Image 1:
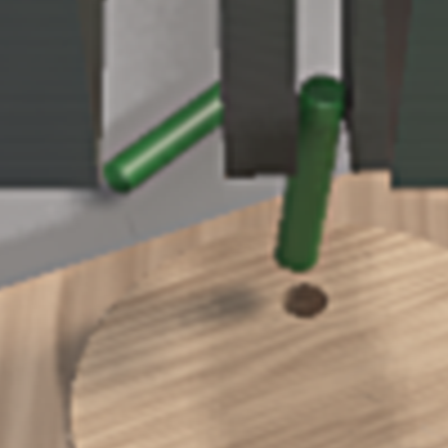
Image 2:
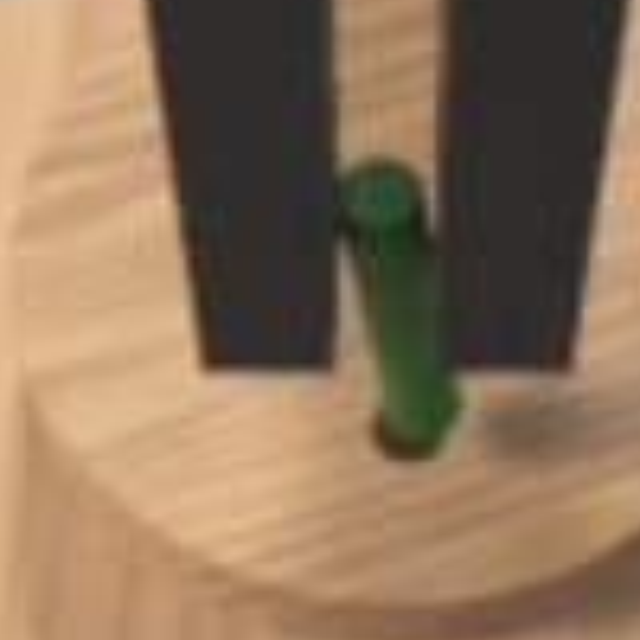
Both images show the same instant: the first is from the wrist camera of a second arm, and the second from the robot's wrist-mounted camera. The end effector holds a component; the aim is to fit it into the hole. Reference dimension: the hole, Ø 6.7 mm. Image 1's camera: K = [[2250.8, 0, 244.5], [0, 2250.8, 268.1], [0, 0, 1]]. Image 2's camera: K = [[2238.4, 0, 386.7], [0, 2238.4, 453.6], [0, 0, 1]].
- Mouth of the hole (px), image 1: [304, 300]
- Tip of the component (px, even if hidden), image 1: [295, 258]
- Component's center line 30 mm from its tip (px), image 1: [323, 97]
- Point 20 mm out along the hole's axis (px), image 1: [305, 198]
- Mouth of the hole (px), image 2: [409, 429]
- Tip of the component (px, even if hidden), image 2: [424, 407]
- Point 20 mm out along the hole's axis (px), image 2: [412, 308]
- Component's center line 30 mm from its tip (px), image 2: [380, 204]
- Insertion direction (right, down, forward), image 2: [0.00, 0.44, 0.90]
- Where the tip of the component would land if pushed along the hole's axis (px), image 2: [423, 446]
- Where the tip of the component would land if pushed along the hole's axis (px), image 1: [295, 292]
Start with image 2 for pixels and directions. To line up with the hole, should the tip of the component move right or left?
Left
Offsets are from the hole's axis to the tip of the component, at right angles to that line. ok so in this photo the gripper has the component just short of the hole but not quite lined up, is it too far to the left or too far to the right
too far to the right
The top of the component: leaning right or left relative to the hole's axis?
Left
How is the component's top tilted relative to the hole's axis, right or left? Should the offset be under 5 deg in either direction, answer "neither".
Left
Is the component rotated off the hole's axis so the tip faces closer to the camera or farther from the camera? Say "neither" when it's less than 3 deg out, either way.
neither
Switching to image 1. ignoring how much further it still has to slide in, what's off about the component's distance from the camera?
it's too far
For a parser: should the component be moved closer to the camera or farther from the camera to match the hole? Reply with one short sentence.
It should be moved closer to the camera.
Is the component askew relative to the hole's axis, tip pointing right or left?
Left
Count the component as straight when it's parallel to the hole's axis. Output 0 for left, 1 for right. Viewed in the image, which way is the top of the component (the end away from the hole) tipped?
1
